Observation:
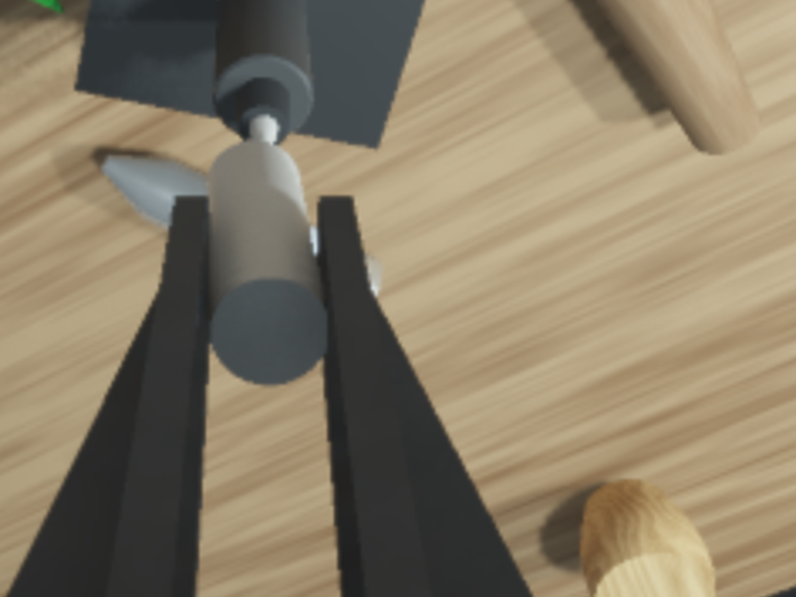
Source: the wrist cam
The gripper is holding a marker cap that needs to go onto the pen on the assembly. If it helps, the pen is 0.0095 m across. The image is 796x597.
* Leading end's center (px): (253, 183)
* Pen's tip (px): (263, 147)
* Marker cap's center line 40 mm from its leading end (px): (268, 319)
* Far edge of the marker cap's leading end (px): (253, 226)
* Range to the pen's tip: 19.7 cm
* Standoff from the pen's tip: 10 mm
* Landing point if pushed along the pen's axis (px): (253, 147)

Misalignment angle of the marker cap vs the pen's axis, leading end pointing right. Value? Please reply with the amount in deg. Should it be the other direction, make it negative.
-3

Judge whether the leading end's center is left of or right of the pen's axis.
Left

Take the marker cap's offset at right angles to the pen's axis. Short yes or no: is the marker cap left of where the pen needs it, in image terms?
Yes

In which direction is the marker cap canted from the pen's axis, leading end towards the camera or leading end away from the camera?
Away

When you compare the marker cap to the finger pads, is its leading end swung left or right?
Left
